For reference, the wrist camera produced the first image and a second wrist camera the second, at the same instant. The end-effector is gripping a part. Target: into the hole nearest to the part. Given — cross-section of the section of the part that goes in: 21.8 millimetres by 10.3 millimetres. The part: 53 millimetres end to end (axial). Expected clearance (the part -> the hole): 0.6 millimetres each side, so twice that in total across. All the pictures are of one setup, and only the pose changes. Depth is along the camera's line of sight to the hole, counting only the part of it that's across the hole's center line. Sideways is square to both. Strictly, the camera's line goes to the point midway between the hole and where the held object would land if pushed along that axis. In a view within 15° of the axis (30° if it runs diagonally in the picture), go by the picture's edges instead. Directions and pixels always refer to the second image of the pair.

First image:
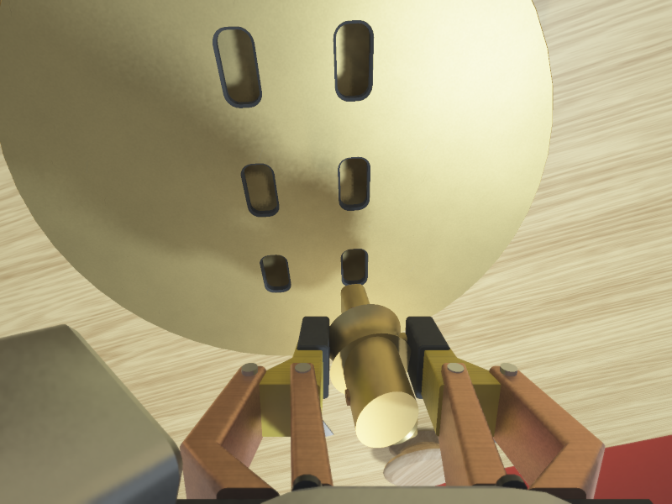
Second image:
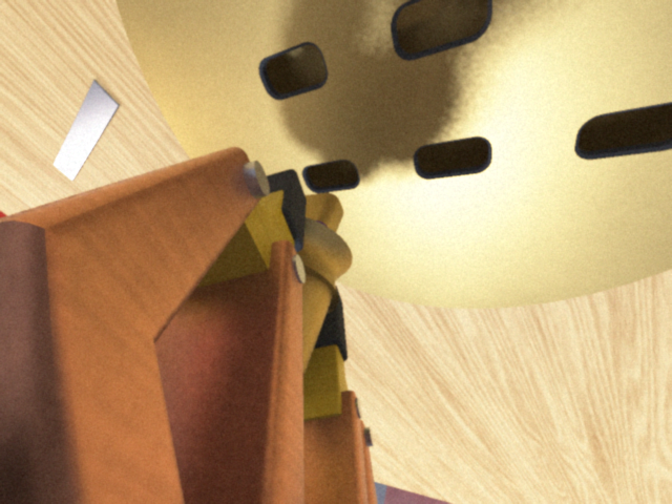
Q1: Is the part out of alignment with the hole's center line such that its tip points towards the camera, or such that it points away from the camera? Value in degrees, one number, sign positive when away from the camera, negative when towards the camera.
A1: -4

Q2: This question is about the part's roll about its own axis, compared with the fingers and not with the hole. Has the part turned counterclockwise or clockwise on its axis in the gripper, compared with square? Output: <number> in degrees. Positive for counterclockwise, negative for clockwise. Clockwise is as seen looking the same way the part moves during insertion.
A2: +1

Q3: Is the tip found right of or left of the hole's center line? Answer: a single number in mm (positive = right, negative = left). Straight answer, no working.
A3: +0.4

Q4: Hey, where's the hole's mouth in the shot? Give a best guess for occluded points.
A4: [330, 177]

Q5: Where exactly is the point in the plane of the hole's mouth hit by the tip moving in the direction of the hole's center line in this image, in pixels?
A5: [338, 166]

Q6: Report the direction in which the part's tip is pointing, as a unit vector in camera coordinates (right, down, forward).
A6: [0.30, -0.75, 0.59]

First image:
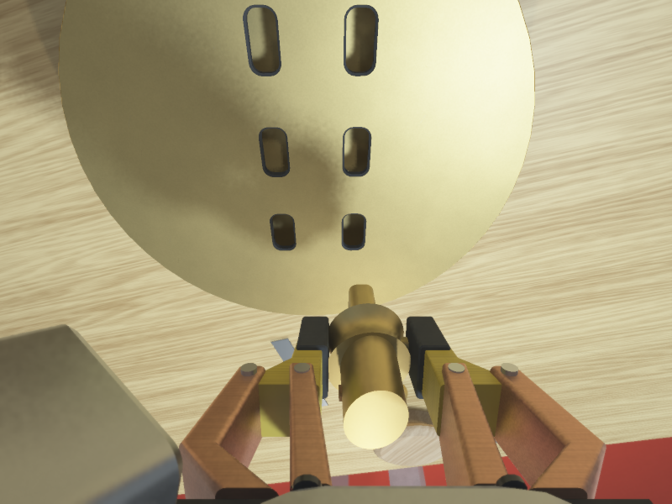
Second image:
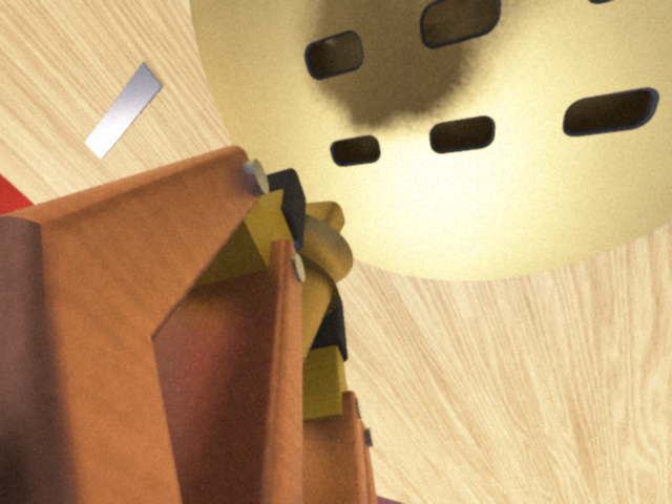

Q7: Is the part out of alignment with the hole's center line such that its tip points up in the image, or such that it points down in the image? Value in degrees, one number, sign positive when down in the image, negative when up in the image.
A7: -2

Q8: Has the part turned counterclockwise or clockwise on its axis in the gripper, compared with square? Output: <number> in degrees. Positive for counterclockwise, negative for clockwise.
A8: 0

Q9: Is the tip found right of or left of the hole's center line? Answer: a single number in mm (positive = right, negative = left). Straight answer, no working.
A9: +2.3

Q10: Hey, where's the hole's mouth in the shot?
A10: [354, 151]

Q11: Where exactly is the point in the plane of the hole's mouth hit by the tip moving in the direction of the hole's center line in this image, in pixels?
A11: [359, 151]

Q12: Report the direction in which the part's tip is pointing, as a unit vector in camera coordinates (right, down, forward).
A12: [0.31, -0.66, 0.68]

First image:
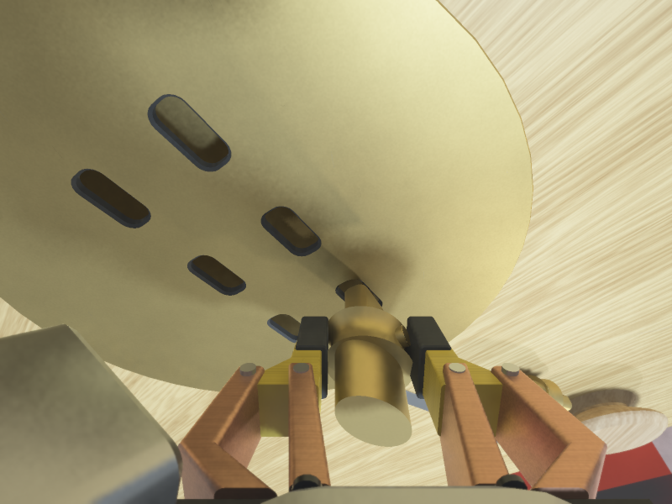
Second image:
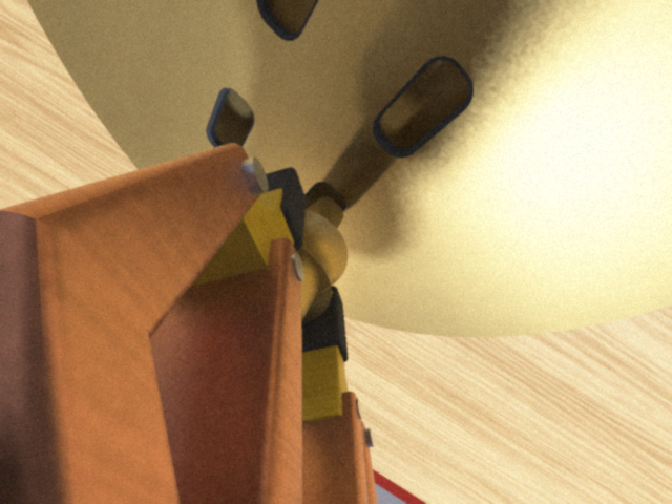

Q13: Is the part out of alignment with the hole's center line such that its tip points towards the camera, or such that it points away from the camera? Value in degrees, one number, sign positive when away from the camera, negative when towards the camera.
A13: +5

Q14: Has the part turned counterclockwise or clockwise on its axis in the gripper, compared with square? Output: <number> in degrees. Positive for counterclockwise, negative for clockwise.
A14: +31

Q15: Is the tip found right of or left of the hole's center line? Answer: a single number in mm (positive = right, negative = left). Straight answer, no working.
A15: +2.2

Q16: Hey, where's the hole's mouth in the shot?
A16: [317, 209]

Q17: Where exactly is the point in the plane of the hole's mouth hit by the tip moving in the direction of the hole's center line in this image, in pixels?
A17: [321, 214]

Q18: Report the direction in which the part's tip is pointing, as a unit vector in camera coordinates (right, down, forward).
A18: [0.34, -0.63, 0.70]

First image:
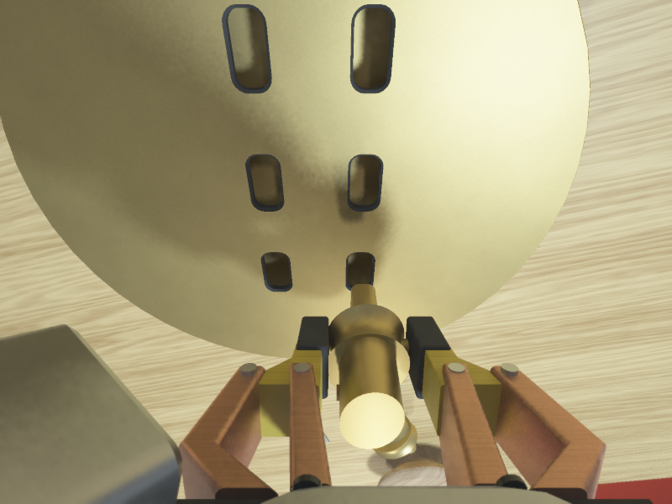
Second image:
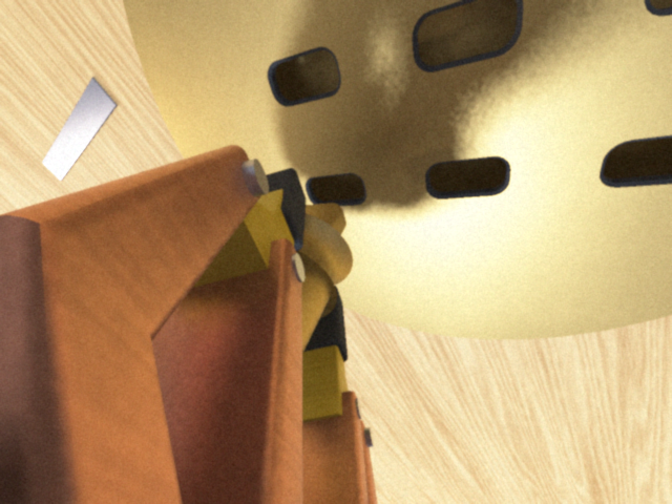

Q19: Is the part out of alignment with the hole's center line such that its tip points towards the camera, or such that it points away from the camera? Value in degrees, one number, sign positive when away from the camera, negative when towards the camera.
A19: 0

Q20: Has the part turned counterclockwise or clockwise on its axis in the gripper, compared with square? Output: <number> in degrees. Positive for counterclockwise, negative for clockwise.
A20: 0

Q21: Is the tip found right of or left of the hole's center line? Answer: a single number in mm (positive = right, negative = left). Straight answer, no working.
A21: 0.0

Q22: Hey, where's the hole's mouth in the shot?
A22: [335, 191]

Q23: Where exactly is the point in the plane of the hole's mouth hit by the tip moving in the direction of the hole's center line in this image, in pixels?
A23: [335, 191]

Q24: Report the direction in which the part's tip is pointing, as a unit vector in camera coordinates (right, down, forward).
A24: [0.34, -0.63, 0.70]

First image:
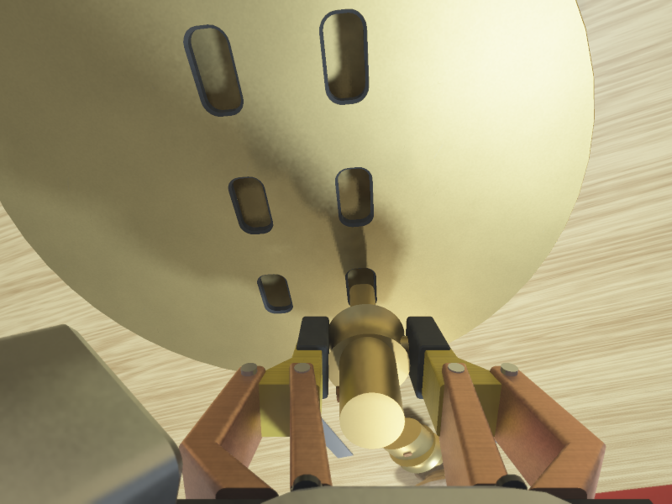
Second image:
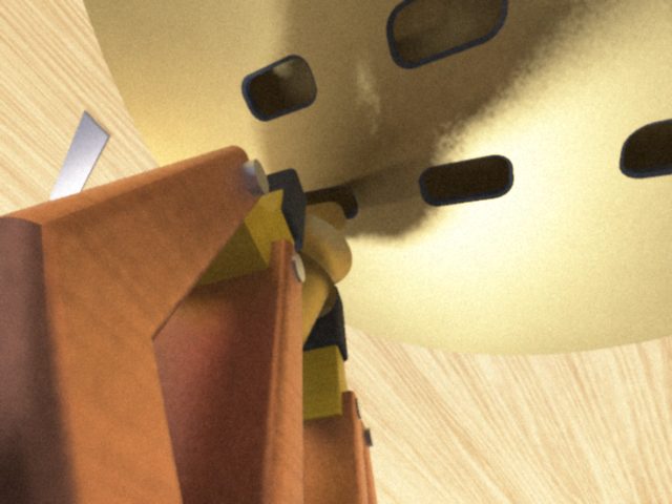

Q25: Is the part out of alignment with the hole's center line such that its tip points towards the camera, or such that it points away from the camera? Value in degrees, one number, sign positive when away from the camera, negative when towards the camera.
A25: 0

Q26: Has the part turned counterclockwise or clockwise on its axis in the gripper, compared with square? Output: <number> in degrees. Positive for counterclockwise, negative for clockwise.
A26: +5

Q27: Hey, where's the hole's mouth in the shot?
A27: [325, 206]

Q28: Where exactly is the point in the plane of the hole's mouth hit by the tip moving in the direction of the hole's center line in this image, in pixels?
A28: [324, 206]

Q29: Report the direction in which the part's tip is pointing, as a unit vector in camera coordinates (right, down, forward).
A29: [0.34, -0.63, 0.70]

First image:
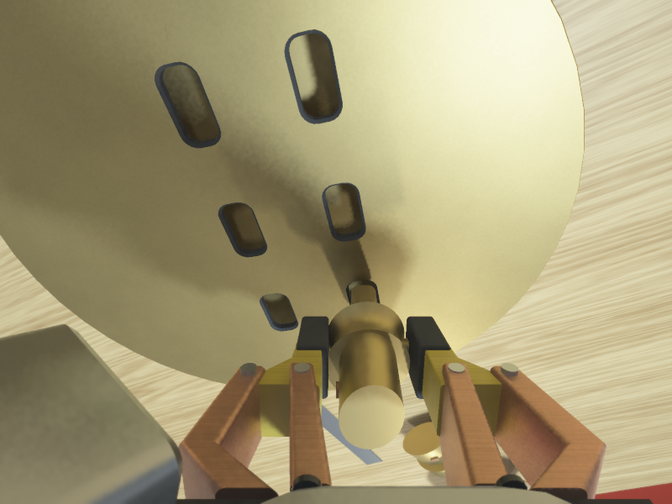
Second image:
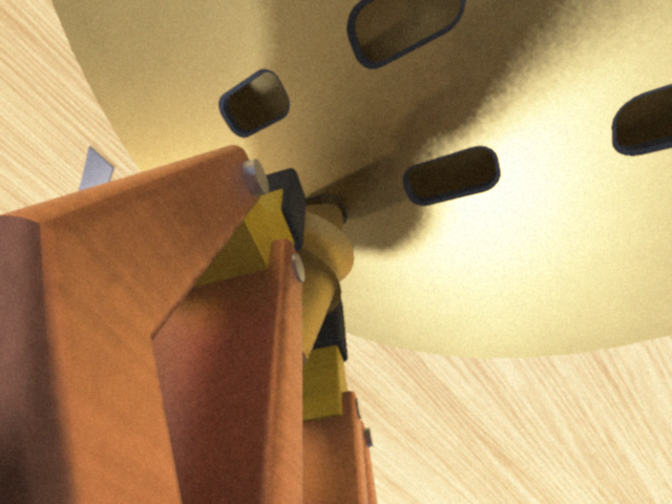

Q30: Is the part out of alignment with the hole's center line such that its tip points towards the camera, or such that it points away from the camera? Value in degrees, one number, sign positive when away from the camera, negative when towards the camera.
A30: +3

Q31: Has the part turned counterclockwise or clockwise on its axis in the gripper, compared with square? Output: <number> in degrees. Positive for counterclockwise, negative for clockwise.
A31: 0

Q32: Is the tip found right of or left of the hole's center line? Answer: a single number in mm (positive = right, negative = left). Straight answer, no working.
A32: +0.4

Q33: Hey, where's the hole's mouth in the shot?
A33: [314, 215]

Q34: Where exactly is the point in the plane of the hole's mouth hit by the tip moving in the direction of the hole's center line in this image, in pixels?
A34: [317, 213]

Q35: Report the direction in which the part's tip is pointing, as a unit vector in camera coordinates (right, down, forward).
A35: [0.29, -0.62, 0.73]
